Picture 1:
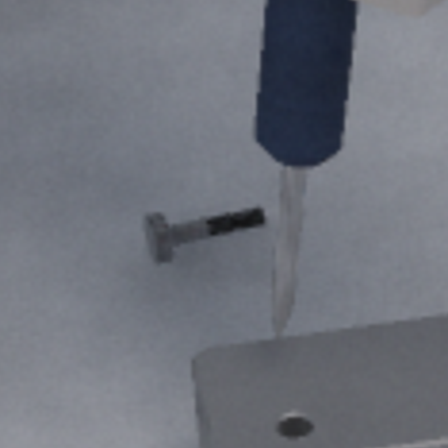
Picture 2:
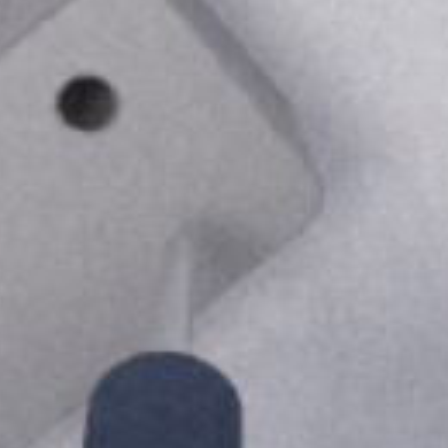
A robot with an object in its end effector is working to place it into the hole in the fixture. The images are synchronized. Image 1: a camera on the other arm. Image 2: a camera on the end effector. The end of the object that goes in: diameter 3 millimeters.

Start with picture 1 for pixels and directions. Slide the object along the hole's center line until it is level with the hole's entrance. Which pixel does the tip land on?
[280, 373]
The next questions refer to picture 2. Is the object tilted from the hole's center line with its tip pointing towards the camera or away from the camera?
Towards
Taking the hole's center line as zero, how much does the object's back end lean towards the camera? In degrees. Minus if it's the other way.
-8
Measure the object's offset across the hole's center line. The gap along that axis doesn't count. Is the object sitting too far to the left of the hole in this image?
No
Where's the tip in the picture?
[178, 230]
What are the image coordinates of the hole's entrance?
[87, 105]
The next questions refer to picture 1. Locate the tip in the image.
[278, 339]
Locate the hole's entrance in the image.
[294, 424]
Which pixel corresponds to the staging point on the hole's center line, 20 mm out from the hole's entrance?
[284, 281]
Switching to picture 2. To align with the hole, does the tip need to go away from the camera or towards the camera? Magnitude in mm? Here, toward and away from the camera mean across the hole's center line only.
9.4 mm towards
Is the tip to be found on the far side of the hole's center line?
Yes
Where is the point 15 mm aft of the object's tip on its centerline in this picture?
[171, 331]
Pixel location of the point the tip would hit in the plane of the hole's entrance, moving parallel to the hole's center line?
[174, 209]
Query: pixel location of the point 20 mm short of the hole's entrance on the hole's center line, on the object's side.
[94, 188]
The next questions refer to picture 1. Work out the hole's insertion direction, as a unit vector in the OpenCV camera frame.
[0.01, 0.71, 0.70]
